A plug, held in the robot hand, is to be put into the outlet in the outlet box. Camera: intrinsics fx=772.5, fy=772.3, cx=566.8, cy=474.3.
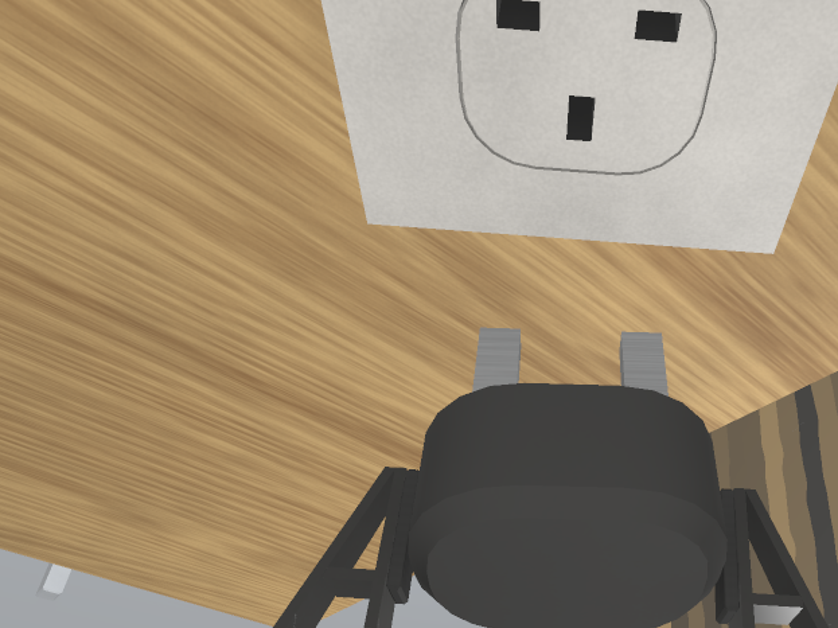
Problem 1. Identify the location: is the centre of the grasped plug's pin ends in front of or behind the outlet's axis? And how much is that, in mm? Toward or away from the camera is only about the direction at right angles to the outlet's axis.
26.3 mm behind
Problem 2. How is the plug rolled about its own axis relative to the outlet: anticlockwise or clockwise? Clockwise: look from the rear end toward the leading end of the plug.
anticlockwise
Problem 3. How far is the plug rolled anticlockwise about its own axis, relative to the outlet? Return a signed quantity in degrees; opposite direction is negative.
2
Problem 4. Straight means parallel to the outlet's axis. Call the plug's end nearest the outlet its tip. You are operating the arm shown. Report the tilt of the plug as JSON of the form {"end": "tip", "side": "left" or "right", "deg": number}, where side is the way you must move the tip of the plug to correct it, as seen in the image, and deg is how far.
{"end": "tip", "side": "right", "deg": 2}
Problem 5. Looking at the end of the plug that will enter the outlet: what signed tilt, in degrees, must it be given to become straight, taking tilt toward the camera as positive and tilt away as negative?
8°
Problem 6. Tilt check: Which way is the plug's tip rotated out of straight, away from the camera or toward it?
The tip is rotated 8° away from the camera.
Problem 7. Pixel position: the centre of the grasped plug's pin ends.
(568, 381)
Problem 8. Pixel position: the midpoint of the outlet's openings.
(583, 78)
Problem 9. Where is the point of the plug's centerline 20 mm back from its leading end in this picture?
(567, 473)
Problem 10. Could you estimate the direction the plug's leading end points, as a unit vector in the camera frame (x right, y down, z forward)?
[0.01, -0.77, 0.63]
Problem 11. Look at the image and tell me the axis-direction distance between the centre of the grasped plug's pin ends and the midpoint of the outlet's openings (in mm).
43.6
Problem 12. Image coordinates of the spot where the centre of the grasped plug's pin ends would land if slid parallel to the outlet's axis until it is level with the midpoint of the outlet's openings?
(577, 206)
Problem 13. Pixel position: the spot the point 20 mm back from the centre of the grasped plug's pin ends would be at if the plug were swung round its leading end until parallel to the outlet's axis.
(563, 484)
